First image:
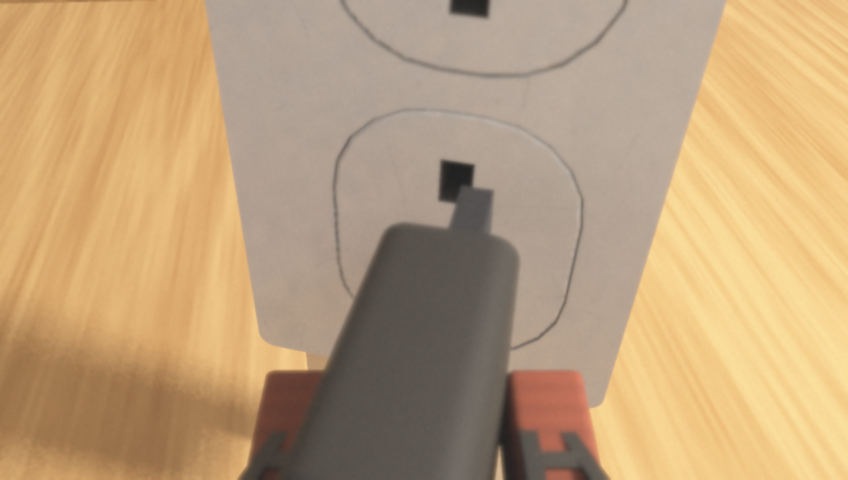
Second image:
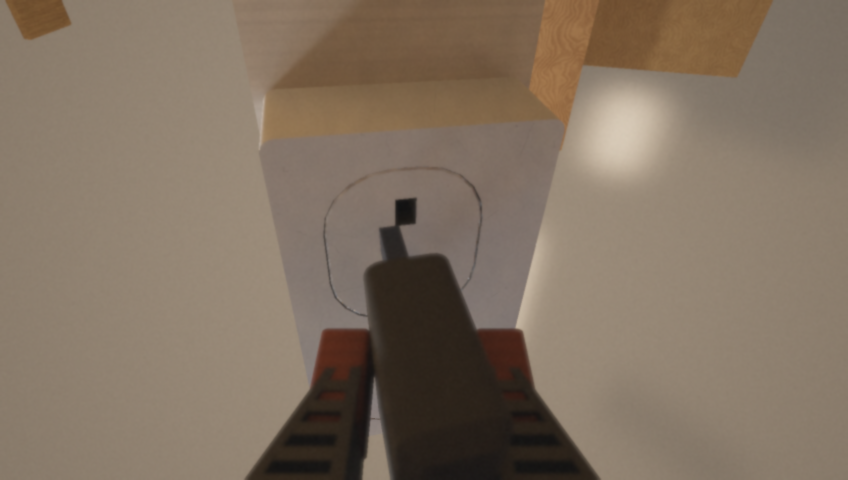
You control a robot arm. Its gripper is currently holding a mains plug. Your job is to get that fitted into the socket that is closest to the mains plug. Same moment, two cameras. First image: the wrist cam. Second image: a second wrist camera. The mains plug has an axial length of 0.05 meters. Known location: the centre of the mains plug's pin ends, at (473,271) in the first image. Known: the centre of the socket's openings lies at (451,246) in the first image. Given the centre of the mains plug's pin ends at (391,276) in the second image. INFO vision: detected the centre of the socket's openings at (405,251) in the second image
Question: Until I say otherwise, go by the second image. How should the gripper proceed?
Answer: Shift the mains plug 4.3 mm right and 0.5 mm toward the camera. Then slide it straight in.
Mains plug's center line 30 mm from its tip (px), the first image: (424,460)
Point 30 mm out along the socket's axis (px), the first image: (399,414)
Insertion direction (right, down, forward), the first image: [0.22, -0.62, 0.75]
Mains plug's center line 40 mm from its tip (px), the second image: (437,456)
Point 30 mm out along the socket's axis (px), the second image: (438,360)
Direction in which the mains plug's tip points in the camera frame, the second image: [-0.22, -0.63, 0.74]
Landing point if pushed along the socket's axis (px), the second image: (387,258)
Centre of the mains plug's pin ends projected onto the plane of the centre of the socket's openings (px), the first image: (480,243)
